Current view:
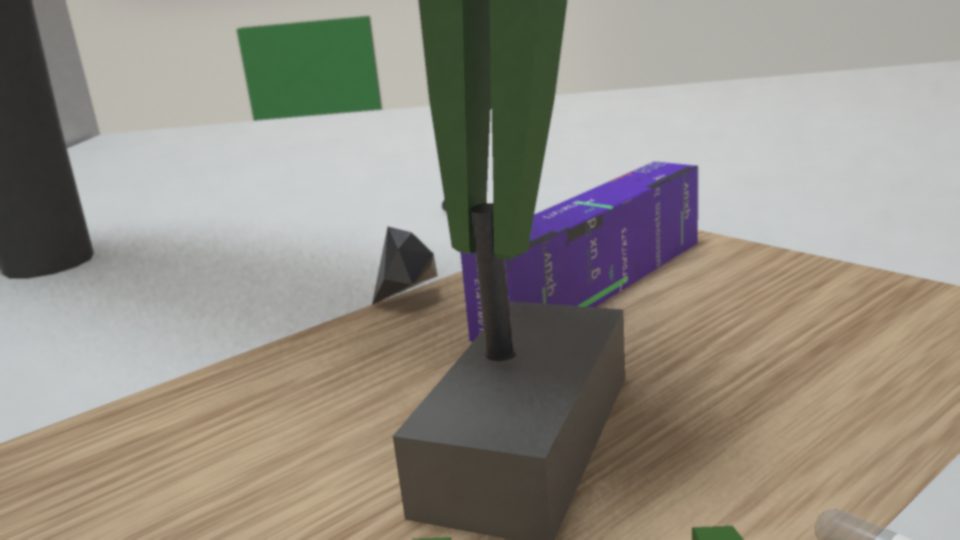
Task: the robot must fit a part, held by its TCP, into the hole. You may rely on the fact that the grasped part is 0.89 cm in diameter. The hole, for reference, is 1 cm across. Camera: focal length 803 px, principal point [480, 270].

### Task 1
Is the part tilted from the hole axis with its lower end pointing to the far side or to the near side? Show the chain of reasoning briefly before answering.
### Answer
If it were straight, the part would be seen about 64° from end-on
It's seen about 60° from end-on
Its rear end leans 64 - 60 = 4° to the near side, so its lower end points to the far side
=> far side
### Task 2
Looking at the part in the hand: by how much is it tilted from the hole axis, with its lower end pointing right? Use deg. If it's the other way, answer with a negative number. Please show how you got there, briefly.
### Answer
Lower end at [499, 350]
30 mm back along its center line: [491, 267]
If it were straight, that would be at [492, 265]
The difference has a component of 1.1 px left
At about 3.2 px/mm, that's 1.1 / 3.2 = 0.3 mm
Its rear end leans asin(0.3 / 30) = 1° that way, so its lower end points right
=> 1
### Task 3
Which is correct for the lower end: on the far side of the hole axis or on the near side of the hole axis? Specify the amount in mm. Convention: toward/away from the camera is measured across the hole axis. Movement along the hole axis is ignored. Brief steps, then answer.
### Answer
Lower end at [499, 350], hole at [501, 353]
Gap along the axis ≈ 4.3 mm
Pushed straight in, it lands at [500, 362]
Its miss has a component of 9.0 px to the near side
Scale that way ≈ 1.37 px/mm
Offset = 9.0 / 1.37 = 6.6 mm
=> near side, 6.6 mm
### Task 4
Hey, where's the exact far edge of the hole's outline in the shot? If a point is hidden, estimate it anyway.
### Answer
[500, 346]
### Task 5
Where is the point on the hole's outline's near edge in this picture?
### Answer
[501, 360]
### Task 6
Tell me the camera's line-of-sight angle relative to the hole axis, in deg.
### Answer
63°
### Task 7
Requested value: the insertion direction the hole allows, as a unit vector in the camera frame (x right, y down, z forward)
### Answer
[0.09, 0.93, 0.35]
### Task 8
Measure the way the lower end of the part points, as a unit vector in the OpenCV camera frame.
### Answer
[0.10, 0.90, 0.41]
